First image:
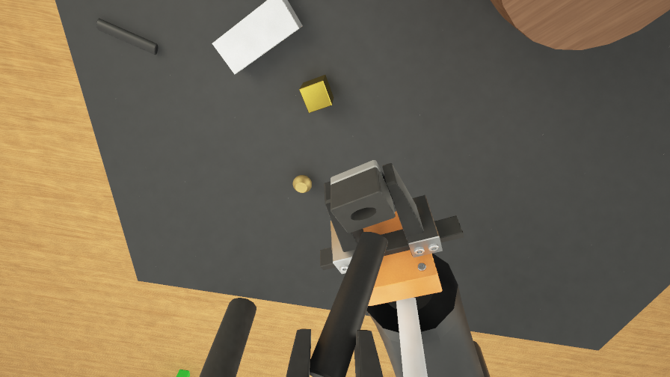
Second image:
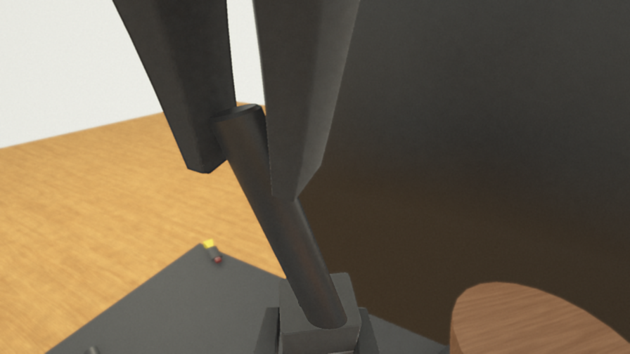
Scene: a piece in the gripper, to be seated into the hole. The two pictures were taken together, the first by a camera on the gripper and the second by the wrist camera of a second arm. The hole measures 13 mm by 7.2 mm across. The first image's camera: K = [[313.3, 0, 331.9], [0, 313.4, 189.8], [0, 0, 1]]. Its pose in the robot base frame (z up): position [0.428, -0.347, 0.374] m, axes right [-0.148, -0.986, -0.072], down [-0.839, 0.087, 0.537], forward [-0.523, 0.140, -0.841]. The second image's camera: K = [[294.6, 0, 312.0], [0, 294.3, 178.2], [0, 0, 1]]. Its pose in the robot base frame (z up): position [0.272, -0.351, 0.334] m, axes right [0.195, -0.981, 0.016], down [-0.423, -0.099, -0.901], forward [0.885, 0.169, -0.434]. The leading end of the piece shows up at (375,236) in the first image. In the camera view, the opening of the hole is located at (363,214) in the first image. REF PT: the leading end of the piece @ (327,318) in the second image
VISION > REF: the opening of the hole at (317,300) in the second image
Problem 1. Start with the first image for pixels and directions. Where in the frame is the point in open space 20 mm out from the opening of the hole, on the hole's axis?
(367,249)
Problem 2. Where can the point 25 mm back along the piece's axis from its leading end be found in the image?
(359,280)
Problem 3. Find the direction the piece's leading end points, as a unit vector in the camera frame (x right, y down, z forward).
[0.36, -0.62, 0.70]
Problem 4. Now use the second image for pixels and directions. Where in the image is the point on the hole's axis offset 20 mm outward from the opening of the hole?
(320,262)
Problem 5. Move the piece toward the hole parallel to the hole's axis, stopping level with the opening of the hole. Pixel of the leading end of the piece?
(325,330)
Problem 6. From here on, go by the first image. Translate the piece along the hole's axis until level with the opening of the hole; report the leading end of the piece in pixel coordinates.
(373,225)
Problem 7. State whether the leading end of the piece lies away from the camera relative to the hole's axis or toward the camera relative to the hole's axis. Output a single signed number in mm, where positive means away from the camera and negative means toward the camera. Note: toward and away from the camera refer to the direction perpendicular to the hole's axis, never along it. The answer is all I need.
9.1
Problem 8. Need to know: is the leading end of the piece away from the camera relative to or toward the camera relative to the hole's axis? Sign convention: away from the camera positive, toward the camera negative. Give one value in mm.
9.1
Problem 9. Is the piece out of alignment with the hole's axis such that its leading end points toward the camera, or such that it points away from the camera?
away
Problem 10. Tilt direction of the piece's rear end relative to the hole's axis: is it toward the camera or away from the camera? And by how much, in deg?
5° toward
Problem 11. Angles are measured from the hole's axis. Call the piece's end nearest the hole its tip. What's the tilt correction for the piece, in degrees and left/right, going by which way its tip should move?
21° left
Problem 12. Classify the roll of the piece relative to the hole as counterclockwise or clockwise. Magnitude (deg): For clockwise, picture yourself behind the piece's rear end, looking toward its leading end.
30° clockwise
